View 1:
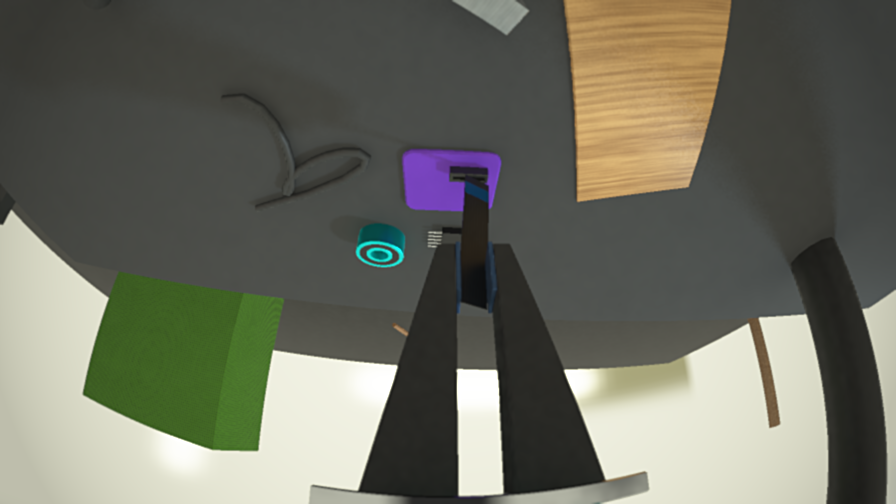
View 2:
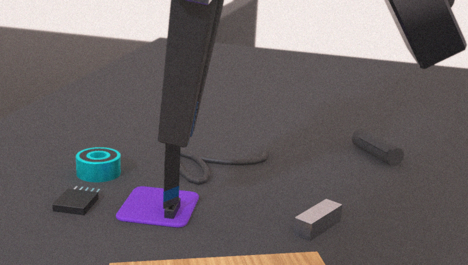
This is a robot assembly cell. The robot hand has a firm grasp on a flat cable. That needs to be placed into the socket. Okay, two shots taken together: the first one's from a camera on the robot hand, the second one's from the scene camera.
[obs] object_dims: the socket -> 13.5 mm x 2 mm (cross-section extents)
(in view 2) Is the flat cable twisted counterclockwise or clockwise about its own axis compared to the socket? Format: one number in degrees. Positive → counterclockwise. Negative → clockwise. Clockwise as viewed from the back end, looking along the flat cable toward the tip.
-28
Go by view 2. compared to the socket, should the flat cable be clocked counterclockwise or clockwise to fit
counterclockwise
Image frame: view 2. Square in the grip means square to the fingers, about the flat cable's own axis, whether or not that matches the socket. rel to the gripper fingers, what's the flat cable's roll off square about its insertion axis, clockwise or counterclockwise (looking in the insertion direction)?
clockwise
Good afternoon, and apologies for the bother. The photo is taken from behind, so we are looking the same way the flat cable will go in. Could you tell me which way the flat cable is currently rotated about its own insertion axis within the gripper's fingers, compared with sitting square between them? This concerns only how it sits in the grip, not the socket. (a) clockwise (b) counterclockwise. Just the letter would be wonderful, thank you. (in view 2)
a
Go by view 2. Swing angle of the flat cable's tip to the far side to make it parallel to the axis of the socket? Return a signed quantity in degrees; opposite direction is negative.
3
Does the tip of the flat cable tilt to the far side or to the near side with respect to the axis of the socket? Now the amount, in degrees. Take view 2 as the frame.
3 degrees to the near side
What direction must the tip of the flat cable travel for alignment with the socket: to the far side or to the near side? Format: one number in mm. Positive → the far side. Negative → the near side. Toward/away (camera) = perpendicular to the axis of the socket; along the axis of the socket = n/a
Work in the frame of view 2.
4
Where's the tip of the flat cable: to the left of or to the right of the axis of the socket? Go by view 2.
left
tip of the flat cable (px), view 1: [477, 180]
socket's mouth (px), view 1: [468, 179]
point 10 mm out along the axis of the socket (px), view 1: [469, 196]
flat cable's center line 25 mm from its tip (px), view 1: [475, 226]
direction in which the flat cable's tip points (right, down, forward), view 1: [0.08, -0.85, 0.53]
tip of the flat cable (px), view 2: [170, 205]
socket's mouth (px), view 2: [172, 203]
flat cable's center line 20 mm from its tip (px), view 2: [172, 171]
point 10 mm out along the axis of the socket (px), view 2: [173, 187]
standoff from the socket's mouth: 0 mm
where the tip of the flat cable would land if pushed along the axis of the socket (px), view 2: [170, 206]
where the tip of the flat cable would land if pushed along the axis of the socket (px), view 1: [477, 179]
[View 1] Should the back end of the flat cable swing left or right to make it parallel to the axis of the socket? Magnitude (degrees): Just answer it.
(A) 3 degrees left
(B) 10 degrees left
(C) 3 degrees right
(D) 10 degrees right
C
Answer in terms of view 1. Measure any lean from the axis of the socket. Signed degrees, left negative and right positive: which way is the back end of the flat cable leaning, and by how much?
-3°
